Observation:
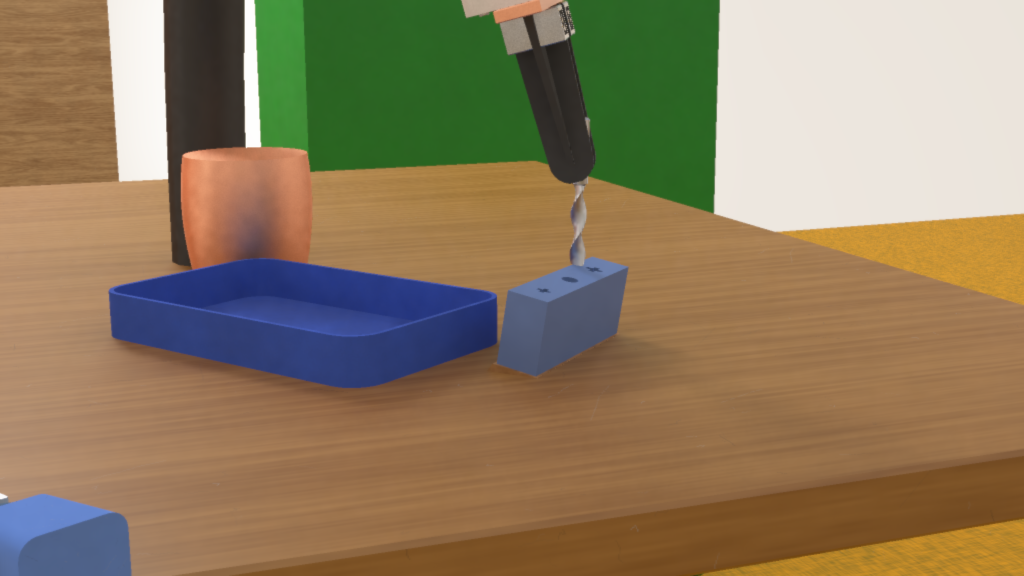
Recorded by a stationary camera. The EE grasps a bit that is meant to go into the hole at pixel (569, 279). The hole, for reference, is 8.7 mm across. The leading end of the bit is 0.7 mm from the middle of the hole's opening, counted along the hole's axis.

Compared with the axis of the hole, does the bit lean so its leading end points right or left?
Right
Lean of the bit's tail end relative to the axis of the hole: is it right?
No
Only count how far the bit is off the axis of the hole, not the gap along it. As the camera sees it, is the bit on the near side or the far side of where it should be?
the far side
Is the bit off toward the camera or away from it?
away
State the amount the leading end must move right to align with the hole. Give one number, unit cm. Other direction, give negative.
-0.23
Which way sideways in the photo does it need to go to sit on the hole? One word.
left
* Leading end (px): x=577, y=264
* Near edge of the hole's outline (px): x=569, y=282
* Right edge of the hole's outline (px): x=578, y=281
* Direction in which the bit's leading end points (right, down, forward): [-0.02, 0.97, 0.24]
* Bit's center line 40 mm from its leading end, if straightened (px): x=589, y=190
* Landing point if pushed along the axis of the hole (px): x=576, y=265
